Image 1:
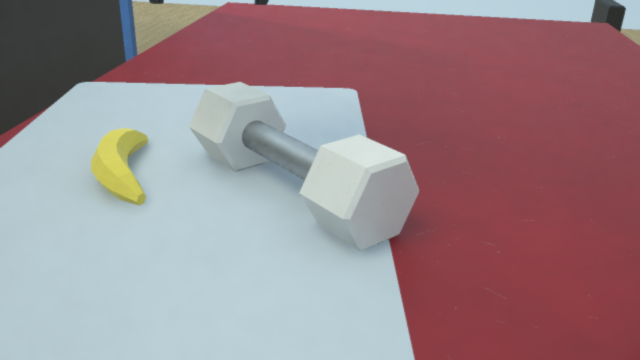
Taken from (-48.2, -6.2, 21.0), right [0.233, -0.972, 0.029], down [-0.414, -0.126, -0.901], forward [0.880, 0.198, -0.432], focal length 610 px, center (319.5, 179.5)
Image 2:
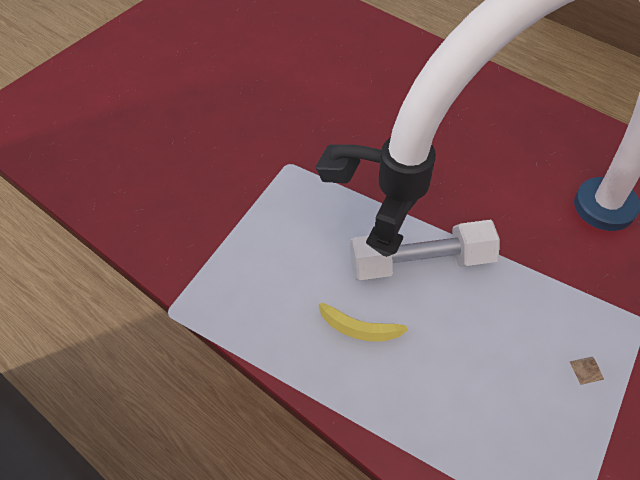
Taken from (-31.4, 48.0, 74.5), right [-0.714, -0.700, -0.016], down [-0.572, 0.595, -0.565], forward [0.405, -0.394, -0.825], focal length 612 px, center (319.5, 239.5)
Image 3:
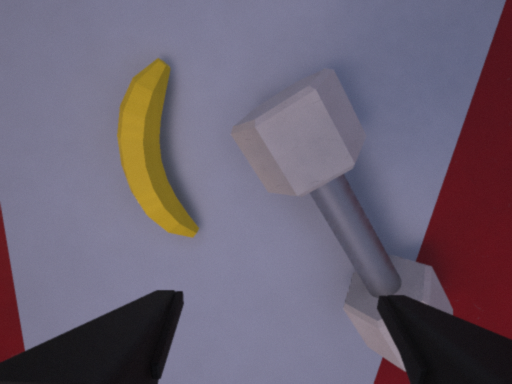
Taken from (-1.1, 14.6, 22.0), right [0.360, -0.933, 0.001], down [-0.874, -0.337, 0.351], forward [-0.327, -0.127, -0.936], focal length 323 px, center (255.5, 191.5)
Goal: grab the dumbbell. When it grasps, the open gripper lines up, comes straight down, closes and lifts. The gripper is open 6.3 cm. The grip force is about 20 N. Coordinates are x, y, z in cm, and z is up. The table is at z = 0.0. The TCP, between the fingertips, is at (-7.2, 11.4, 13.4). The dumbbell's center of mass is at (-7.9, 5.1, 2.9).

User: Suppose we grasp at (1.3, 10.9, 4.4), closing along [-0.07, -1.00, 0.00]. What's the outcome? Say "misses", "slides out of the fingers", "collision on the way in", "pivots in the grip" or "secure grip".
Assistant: misses
